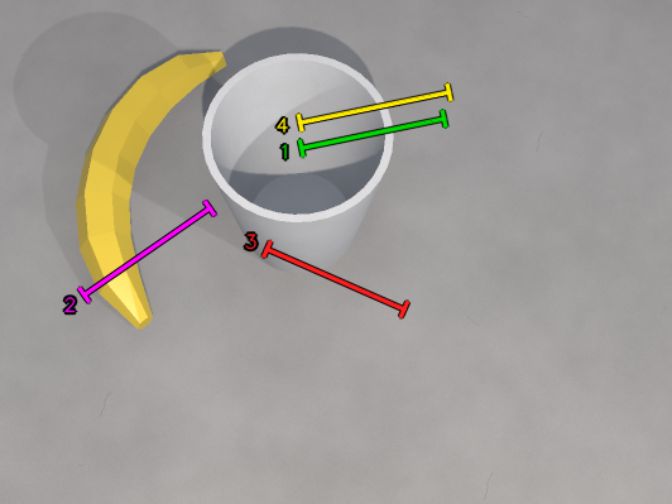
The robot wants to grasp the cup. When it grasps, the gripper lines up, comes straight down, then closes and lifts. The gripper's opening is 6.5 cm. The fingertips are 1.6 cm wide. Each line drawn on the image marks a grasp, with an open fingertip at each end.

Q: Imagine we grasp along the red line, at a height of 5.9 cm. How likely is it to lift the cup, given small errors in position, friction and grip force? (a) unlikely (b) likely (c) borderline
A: a
